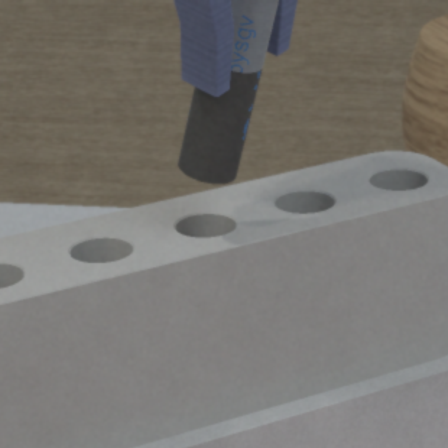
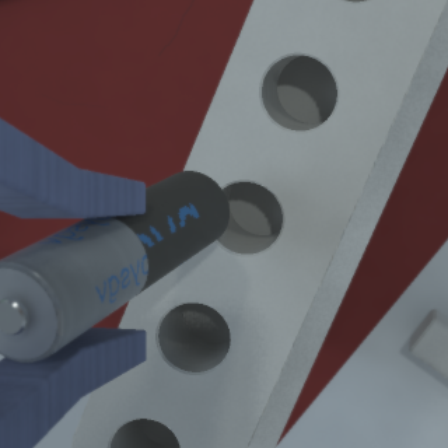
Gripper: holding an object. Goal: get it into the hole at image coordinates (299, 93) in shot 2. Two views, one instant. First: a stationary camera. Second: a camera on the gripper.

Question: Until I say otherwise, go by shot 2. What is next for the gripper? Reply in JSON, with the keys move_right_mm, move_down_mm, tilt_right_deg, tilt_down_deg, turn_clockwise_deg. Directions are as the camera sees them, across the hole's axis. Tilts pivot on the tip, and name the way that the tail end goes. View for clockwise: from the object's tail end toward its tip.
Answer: {"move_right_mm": 17.3, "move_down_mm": -20.1, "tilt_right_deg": 13, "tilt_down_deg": -6, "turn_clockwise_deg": 0}
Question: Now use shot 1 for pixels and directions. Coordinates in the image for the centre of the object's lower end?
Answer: [206, 171]
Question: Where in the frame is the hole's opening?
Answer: [101, 249]
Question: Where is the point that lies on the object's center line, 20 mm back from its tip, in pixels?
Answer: [224, 94]
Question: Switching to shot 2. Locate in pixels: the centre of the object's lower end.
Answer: [194, 207]
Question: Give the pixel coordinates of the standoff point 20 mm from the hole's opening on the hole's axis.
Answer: [283, 99]
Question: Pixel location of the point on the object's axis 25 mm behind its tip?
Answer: [119, 252]
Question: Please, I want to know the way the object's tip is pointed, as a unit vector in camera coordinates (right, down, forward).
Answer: [0.23, -0.26, 0.94]
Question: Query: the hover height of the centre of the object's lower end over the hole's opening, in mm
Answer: 17
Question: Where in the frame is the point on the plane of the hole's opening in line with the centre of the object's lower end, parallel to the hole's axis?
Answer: [216, 192]
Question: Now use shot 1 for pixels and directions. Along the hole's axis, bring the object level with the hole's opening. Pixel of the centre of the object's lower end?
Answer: [210, 237]
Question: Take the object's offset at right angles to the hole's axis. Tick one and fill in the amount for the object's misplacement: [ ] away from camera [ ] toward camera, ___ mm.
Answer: Away from camera, 3 mm
